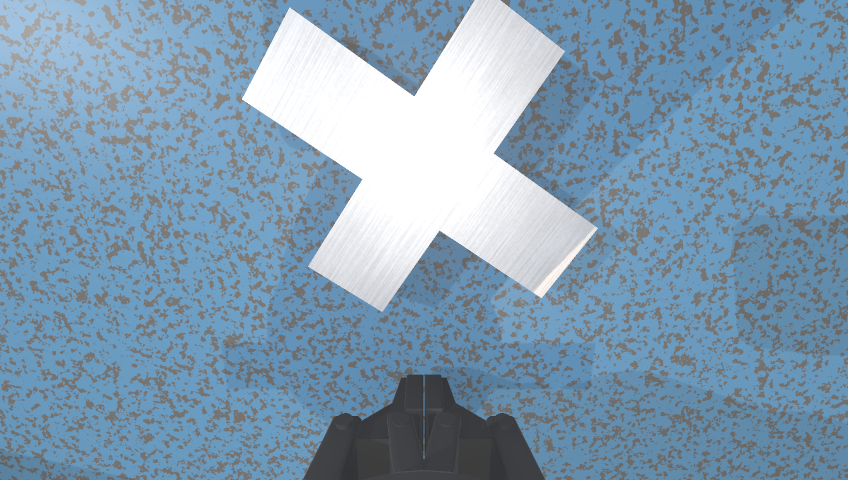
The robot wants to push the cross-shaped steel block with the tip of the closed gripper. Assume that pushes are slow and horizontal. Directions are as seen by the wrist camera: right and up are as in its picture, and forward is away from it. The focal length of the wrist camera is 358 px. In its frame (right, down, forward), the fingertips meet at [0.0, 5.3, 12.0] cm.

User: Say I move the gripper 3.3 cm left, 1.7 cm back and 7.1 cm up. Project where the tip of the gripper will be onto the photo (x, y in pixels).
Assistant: [309, 179]

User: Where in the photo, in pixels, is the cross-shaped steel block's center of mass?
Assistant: [427, 165]

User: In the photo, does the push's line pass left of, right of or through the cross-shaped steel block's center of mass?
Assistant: Left of it

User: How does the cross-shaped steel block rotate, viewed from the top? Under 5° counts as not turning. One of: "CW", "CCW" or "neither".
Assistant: CW
